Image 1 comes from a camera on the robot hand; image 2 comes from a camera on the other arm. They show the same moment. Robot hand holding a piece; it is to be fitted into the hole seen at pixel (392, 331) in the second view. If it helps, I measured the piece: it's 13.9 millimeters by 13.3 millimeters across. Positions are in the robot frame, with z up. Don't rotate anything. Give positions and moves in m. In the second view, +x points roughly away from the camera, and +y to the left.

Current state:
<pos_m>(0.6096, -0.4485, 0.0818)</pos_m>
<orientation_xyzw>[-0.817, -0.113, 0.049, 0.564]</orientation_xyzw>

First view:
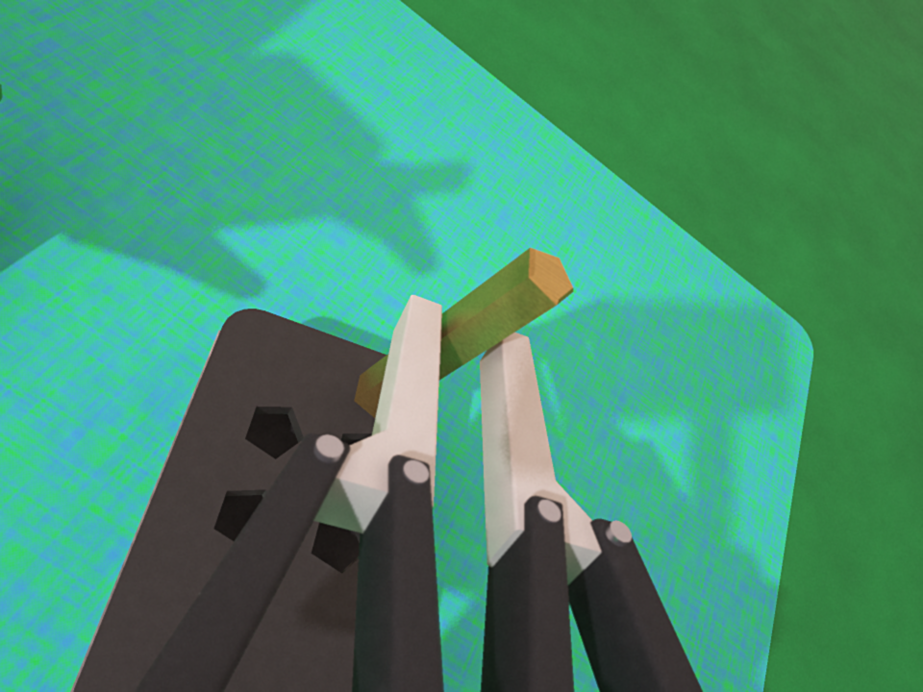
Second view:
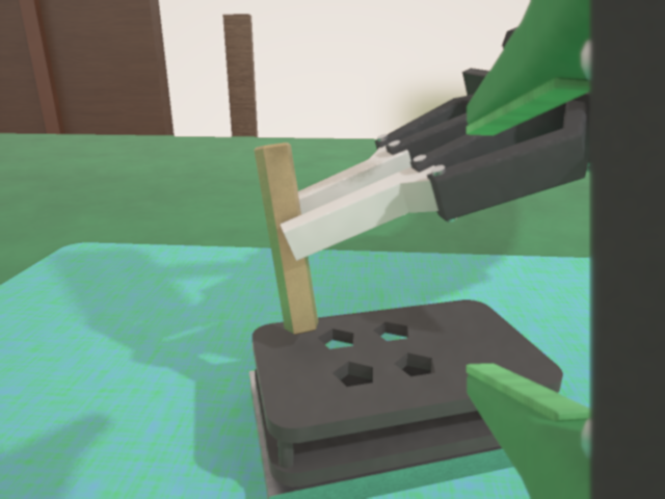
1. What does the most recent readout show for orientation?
[-0.817, -0.113, 0.049, 0.564]
